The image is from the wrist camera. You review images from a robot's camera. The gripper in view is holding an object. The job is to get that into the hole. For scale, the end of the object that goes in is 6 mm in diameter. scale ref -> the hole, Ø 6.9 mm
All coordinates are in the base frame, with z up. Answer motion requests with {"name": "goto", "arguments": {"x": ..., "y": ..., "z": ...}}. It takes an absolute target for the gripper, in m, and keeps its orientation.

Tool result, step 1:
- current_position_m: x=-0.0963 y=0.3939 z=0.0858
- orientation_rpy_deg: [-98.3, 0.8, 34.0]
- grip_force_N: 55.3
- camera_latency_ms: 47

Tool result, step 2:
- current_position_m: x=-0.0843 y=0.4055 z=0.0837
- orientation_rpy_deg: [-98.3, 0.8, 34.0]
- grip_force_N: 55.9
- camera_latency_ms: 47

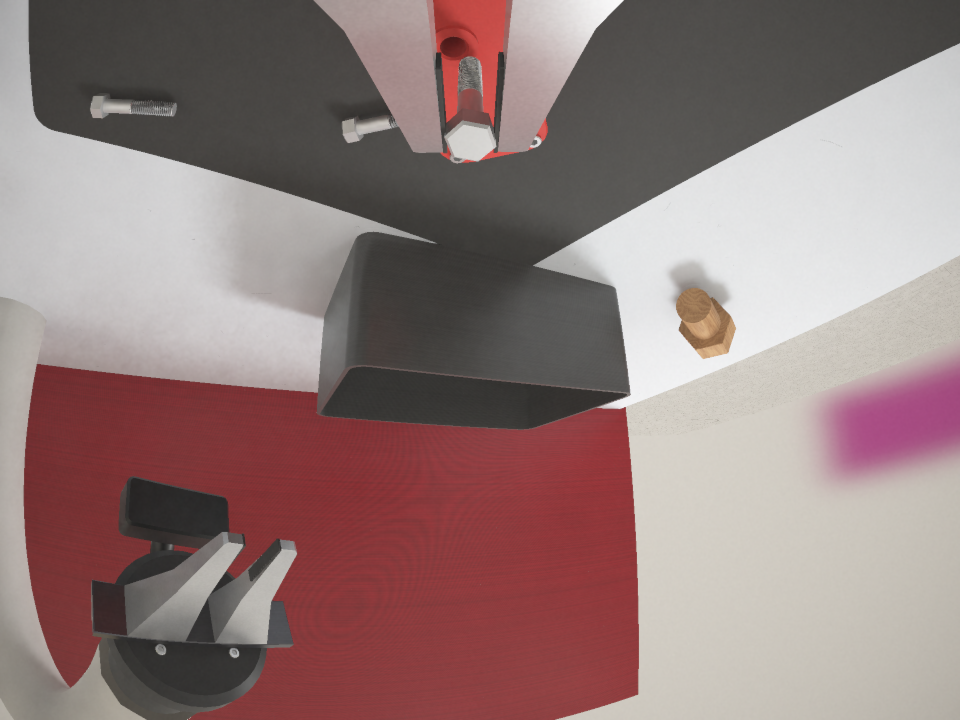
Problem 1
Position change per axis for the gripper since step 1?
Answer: x=0.0120 y=0.0116 z=-0.0021
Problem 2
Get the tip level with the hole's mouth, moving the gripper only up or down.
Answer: {"name": "goto", "arguments": {"x": -0.0843, "y": 0.4055, "z": 0.0815}}
